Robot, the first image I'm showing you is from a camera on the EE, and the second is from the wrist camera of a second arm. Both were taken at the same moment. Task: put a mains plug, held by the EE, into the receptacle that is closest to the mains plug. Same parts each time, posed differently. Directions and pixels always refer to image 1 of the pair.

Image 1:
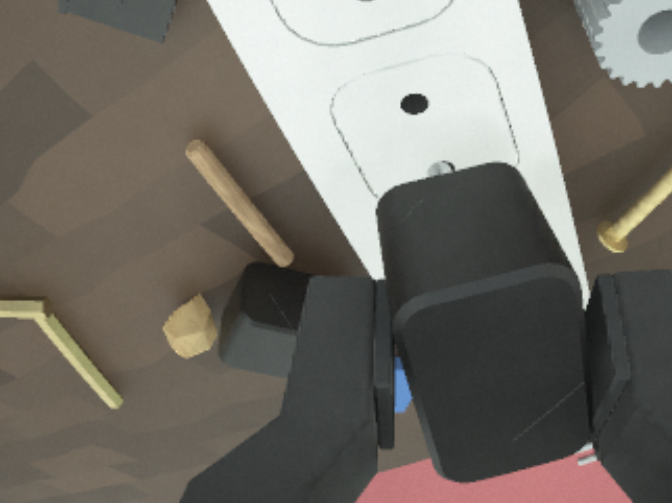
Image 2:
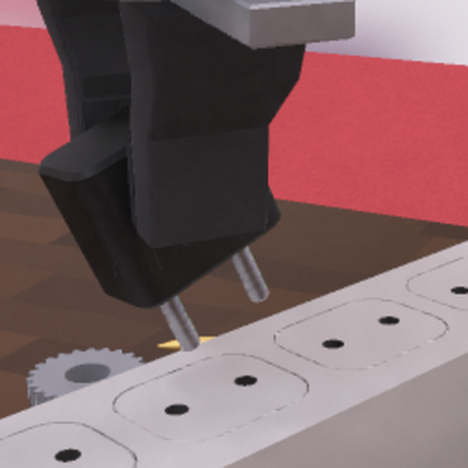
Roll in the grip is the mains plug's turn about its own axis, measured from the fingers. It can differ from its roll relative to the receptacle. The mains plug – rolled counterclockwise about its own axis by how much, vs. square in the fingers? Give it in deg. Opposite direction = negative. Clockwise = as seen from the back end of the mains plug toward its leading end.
12

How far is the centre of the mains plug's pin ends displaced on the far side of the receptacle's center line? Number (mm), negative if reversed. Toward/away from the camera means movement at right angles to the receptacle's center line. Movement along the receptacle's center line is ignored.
5.7

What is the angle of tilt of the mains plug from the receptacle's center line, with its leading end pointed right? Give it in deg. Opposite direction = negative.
-5

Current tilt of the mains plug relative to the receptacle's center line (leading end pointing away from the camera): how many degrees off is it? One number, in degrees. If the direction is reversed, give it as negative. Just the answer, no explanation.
20

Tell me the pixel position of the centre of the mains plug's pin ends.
[448, 216]

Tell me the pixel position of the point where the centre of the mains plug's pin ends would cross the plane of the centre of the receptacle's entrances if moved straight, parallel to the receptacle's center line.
[441, 157]

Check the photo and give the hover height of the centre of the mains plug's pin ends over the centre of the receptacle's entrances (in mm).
15.0 mm

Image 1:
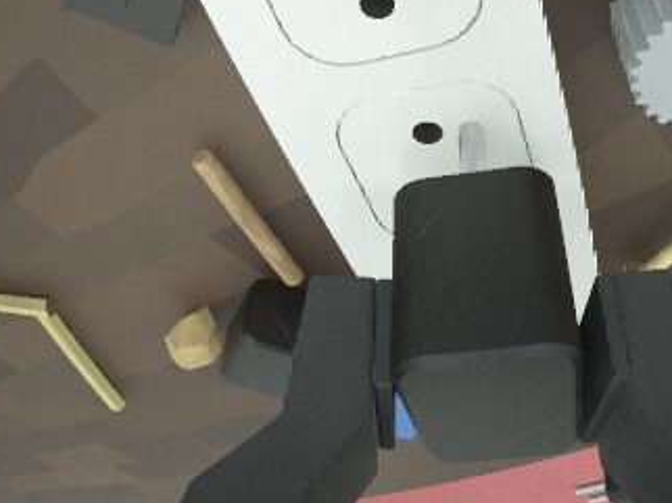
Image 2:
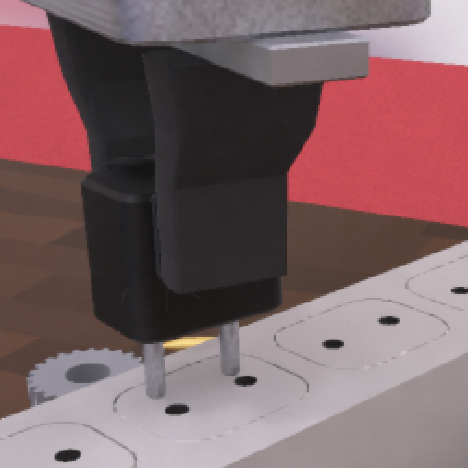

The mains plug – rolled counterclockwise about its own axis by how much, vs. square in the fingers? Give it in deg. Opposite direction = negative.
10

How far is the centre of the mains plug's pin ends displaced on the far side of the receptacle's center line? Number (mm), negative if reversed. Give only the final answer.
-1.2

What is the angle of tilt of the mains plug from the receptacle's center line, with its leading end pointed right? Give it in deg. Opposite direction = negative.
-2

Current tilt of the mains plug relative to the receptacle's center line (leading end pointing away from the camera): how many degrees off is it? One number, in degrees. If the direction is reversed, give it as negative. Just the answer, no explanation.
-1

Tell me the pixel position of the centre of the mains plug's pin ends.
[477, 166]

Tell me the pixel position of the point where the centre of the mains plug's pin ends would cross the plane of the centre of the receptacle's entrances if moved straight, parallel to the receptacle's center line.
[477, 164]

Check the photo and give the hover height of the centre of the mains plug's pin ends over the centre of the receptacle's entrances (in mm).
0.5 mm
